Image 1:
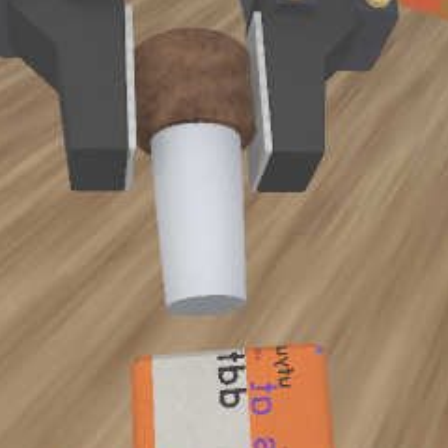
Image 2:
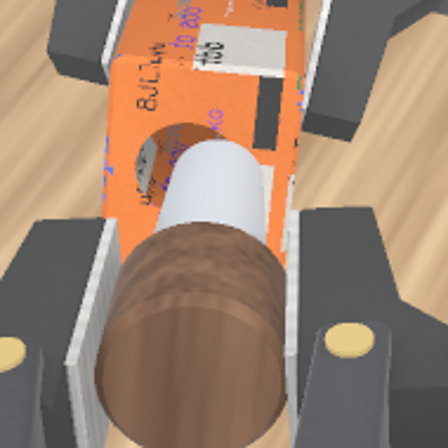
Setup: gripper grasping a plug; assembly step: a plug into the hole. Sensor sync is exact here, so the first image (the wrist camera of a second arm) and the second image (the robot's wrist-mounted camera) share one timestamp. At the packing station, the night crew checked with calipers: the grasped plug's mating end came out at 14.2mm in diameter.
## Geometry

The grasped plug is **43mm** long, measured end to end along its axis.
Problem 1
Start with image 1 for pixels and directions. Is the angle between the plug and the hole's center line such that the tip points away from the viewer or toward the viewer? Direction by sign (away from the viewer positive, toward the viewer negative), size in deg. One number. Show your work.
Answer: Tip at (206, 306)
30 mm back along its center line: (195, 128)
If it were straight, that would be at (196, 130)
The difference has a component of 2.6 px toward the viewer
At about 2.77 px/mm, that's 2.6 / 2.77 = 0.9 mm
Its rear end leans asin(0.9 / 30) = 2° that way, so its tip points away from the viewer
Final answer: 2
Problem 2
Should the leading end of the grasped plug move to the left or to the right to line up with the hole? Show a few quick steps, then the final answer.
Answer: Tip at (206, 306), hole at (240, 373)
Gap along the axis ≈ 10.0 mm
Pushed straight in, it lands at (210, 369)
Its miss has a component of 30.4 px to the left
Scale that way ≈ 6.62 px/mm
Offset = 30.4 / 6.62 = 4.6 mm
Final answer: right
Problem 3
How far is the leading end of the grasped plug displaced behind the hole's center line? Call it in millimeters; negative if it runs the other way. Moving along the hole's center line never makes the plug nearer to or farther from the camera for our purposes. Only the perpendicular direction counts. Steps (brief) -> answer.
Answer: Image 1: tip at (206, 306), hole at (240, 373)
Image 2: tip at (217, 181), hole at (187, 170)
Let g be the gap along the axis, d the offset away from image 1's camera, and s the offset to the right in image 1
s ≈ -4.6 mm
In image 1 it looks 10.7 mm out along the axis: 0.98 g - 0.22 d = 10.7
In image 2 it looks 0.7 mm out along the axis: 0.49 g + 0.87 d + 0.08 s = 0.7
Solving: g = 9.9 mm, d = -4.4 mm
Final answer: -4.4
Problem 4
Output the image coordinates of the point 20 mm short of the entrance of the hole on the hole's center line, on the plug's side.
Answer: (232, 252)
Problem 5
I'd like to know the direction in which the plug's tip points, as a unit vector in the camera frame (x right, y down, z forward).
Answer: [0.11, 0.94, -0.32]
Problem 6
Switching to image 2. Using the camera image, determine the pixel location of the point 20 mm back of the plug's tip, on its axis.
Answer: (207, 260)
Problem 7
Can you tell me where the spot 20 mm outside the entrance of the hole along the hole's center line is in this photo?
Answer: (173, 247)
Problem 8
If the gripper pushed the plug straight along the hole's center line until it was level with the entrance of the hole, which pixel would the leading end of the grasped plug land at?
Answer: (222, 146)
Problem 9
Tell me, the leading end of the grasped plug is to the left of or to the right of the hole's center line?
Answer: right
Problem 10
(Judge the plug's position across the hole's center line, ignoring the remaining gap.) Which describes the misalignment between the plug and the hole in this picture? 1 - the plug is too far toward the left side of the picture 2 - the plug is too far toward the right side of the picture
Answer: 2
